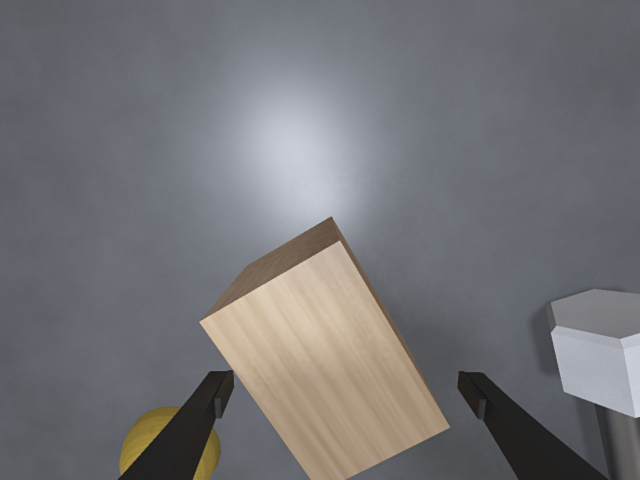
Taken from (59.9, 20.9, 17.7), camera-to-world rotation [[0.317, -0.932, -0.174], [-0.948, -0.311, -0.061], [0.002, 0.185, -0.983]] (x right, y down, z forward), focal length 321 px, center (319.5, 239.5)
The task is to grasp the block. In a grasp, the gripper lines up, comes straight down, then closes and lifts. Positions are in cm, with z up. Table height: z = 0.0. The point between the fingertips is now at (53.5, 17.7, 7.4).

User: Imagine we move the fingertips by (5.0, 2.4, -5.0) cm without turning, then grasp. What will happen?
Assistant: A finger catches its edge, and pushes it aside.
